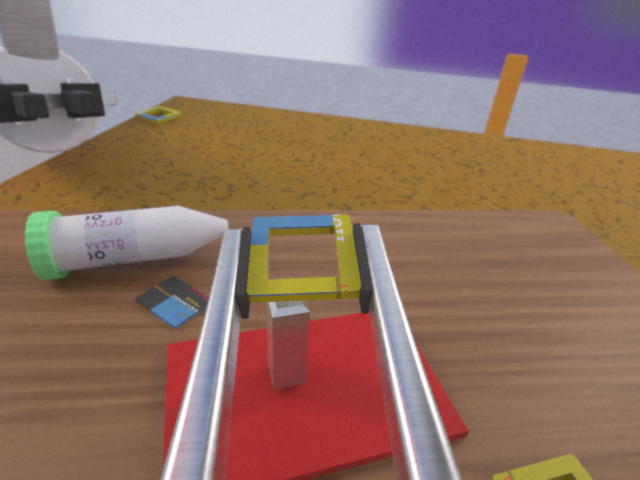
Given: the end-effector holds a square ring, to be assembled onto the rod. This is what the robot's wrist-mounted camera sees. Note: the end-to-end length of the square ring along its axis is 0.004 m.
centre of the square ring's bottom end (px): [303, 259]
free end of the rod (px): [287, 297]
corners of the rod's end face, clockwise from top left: [272, 290], [297, 287], [303, 304], [277, 308]
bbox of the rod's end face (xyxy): [272, 287, 303, 308]
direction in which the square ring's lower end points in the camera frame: [-0.01, 0.71, 0.71]
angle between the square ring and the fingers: 90.0°
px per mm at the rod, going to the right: 2.8
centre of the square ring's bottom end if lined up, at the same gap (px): [288, 261]
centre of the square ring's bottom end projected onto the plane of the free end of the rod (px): [301, 294]
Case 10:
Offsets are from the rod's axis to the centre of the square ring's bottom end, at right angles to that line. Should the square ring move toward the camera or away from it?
toward
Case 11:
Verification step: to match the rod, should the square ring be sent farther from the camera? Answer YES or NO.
NO
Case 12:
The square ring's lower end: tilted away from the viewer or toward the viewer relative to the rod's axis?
away
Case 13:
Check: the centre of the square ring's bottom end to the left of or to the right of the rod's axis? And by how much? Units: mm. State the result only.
right, 5.1 mm
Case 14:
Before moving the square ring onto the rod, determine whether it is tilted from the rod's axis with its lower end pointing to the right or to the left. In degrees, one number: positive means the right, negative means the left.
+3.2
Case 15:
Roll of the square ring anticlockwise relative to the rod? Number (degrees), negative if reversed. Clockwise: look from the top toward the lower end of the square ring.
-12.1
